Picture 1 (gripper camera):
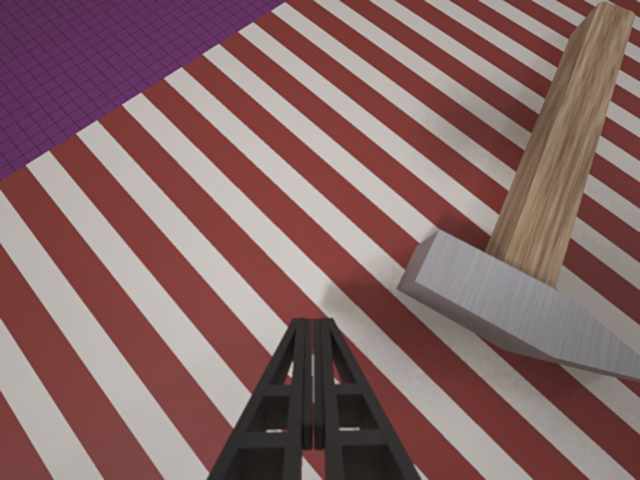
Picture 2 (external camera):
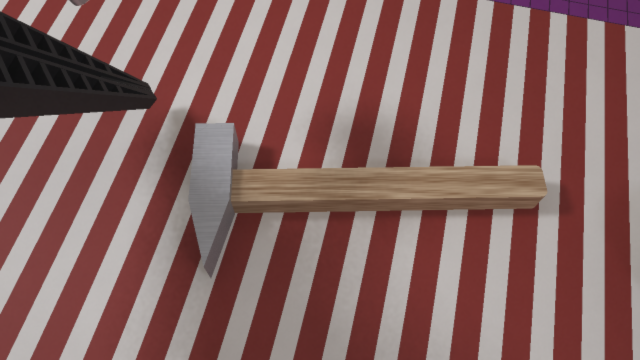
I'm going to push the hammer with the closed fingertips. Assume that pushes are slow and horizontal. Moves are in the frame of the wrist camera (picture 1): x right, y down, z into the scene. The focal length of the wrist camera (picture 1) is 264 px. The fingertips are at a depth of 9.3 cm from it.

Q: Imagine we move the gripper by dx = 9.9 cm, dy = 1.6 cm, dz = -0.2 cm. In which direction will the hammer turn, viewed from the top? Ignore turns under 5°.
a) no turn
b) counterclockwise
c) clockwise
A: a
